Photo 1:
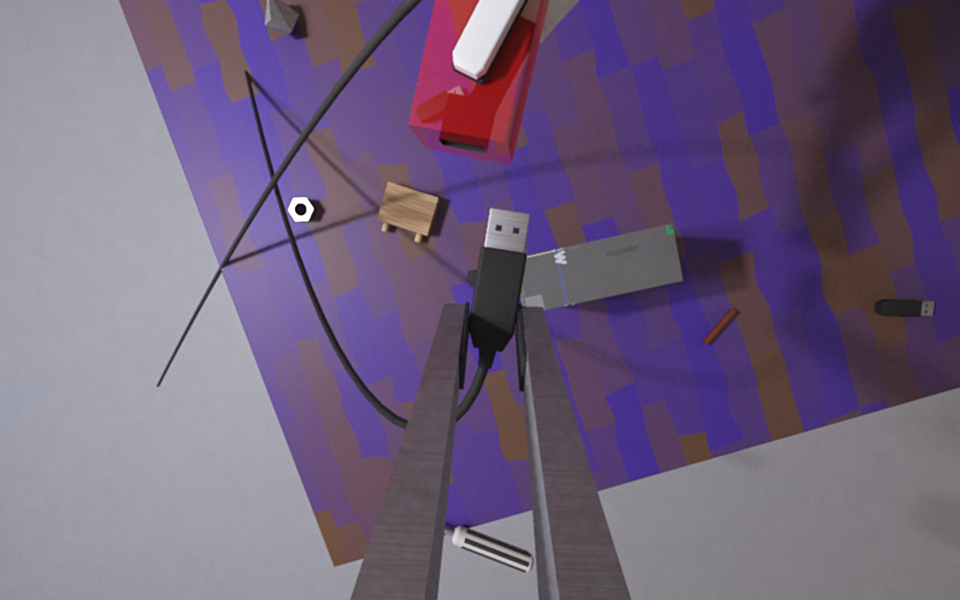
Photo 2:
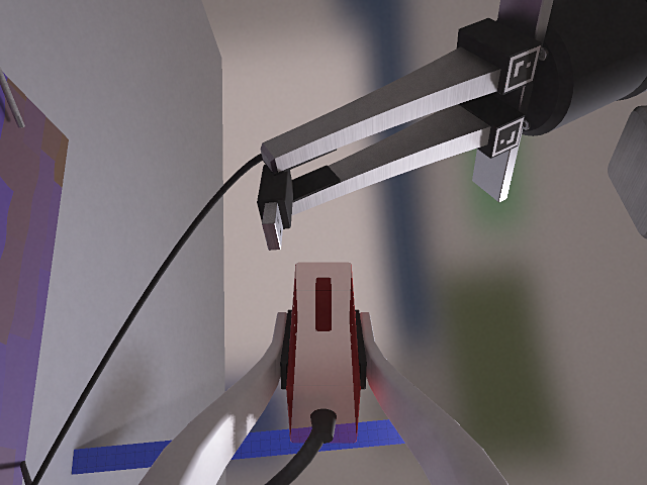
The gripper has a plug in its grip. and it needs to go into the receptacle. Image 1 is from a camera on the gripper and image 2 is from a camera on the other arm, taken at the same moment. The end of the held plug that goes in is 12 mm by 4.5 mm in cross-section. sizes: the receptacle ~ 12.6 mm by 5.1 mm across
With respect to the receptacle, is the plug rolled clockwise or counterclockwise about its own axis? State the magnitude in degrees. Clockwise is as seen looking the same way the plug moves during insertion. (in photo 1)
clockwise, 6°
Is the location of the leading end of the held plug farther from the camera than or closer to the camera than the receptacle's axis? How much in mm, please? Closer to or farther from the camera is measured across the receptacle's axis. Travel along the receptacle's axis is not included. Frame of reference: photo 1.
farther, 14.9 mm
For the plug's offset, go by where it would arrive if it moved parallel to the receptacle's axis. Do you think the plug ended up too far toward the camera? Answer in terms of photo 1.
No
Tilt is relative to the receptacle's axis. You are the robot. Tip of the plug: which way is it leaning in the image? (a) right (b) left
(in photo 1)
b
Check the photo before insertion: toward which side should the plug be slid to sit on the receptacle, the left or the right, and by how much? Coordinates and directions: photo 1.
The left, 17.2 mm
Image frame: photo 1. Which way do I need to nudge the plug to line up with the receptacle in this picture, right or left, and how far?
Left, 17.2 mm
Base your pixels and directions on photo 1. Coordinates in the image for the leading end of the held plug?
(510, 211)
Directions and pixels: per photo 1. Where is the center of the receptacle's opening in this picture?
(462, 146)
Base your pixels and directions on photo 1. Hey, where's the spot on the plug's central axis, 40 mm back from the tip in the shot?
(489, 340)
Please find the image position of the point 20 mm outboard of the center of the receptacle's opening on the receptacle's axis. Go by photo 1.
(446, 220)
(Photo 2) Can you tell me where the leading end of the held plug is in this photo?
(271, 237)
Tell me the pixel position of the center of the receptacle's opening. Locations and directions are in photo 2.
(323, 291)
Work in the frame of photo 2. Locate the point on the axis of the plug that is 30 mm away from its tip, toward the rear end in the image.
(277, 187)
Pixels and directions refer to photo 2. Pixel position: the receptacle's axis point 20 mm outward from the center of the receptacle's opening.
(323, 254)
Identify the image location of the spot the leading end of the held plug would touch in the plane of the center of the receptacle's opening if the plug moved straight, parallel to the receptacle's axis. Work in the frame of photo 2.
(268, 258)
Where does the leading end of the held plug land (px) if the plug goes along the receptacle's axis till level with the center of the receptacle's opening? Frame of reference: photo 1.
(518, 174)
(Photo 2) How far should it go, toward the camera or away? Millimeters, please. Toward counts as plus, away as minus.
-12.9 mm
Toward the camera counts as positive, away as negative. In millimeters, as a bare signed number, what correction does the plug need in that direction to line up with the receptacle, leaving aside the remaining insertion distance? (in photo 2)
-12.9
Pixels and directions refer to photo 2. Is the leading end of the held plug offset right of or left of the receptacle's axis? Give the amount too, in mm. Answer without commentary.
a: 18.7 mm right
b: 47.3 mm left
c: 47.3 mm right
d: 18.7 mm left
d
